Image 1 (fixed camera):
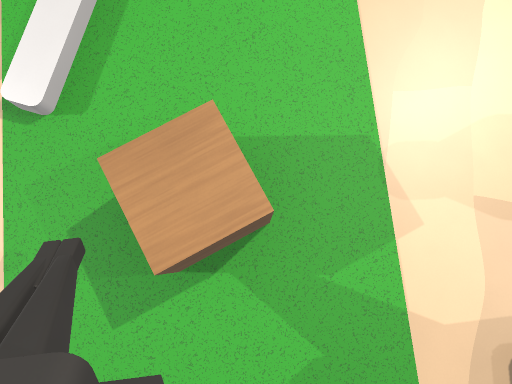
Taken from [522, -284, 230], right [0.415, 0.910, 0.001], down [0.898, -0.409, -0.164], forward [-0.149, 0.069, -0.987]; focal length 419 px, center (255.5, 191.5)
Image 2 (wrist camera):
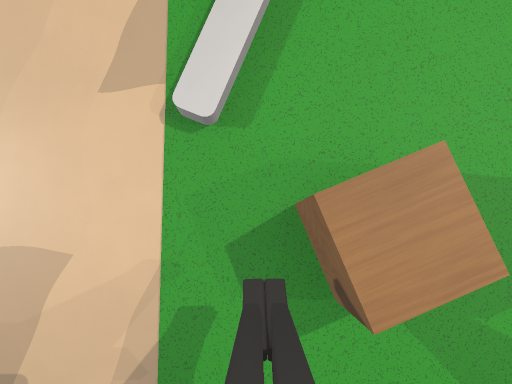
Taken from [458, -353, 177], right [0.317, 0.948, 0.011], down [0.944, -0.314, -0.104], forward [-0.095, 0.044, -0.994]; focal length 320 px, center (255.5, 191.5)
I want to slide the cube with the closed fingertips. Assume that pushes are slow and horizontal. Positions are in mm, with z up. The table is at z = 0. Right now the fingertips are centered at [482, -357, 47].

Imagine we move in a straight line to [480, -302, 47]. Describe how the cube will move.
It slides along with almost no turn.
